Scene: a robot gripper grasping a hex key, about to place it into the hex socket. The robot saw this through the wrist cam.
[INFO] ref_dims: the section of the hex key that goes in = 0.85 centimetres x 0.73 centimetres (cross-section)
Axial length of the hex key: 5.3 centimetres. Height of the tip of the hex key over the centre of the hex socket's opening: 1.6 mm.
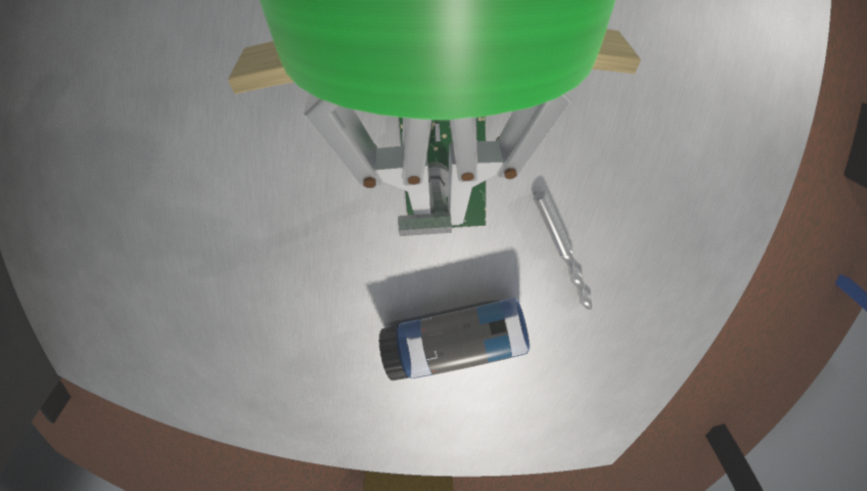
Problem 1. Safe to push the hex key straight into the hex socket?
Yes. It's lined up and straight, so slide it straight in.
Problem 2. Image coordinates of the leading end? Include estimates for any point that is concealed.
(435, 185)
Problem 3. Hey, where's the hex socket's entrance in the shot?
(435, 184)
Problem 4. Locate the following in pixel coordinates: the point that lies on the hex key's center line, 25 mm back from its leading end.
(437, 202)
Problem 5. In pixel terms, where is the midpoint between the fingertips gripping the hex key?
(439, 215)
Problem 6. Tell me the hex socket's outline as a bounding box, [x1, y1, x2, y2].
[427, 177, 443, 191]
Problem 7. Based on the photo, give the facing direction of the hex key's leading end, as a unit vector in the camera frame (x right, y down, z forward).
[-0.04, -0.47, 0.88]
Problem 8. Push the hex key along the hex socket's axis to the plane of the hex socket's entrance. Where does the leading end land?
(435, 184)
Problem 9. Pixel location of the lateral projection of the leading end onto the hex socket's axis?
(435, 185)
